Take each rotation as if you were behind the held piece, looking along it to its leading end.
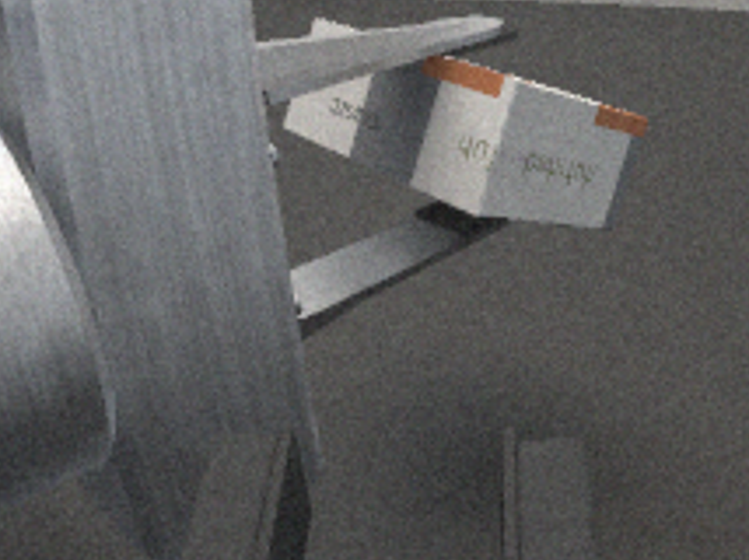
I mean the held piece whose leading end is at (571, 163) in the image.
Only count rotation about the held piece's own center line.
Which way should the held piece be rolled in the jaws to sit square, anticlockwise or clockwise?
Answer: clockwise
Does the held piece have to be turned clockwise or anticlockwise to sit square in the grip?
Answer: clockwise
